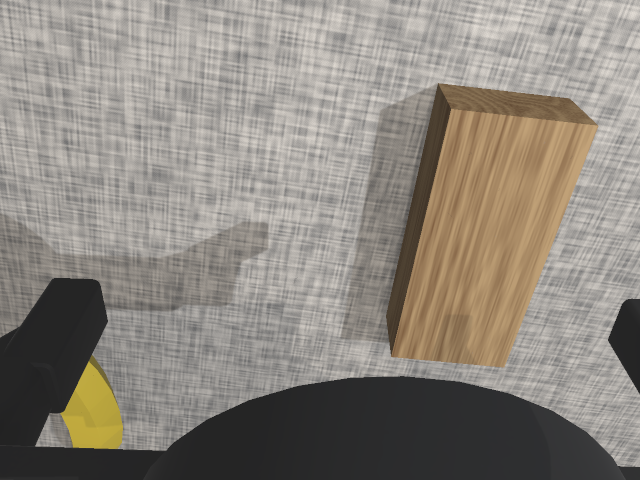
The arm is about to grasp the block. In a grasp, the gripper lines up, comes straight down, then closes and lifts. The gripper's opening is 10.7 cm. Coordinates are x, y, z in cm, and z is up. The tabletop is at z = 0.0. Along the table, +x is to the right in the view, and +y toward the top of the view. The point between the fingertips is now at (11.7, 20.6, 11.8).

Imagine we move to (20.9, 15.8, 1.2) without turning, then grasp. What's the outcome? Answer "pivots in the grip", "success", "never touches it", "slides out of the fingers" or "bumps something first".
bumps something first

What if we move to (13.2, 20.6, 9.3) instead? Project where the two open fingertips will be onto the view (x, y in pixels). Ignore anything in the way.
(199, 238) and (632, 254)

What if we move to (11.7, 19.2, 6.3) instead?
(173, 223) and (526, 236)

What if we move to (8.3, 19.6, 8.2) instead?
(29, 247) and (424, 262)

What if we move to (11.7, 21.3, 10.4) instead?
(118, 237) and (597, 255)

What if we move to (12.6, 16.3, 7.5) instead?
(207, 322) and (550, 334)
